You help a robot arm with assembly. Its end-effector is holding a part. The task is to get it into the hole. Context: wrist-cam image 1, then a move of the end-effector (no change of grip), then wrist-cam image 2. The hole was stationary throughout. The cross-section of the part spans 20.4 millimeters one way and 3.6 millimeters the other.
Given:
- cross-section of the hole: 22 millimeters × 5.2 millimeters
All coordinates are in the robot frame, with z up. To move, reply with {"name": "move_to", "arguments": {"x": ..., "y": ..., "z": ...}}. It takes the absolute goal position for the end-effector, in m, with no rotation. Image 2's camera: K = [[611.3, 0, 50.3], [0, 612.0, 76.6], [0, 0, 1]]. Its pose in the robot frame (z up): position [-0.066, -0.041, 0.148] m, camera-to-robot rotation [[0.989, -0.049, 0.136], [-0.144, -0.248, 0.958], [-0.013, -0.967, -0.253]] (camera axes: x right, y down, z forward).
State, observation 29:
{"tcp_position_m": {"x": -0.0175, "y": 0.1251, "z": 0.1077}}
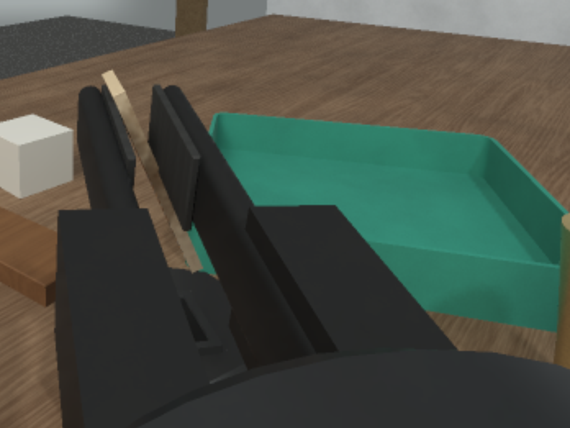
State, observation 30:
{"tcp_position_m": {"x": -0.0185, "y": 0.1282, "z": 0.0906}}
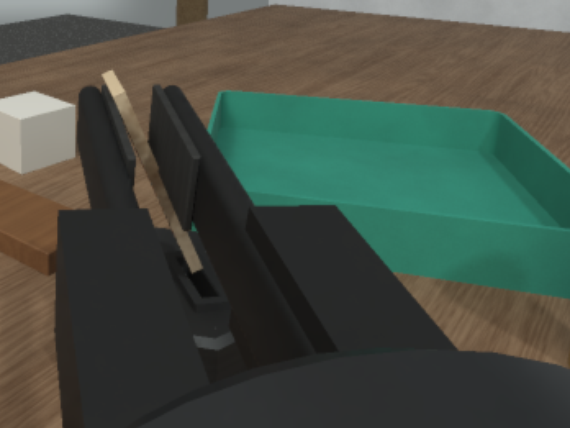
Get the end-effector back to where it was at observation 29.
{"name": "move_to", "arguments": {"x": -0.0175, "y": 0.1251, "z": 0.1077}}
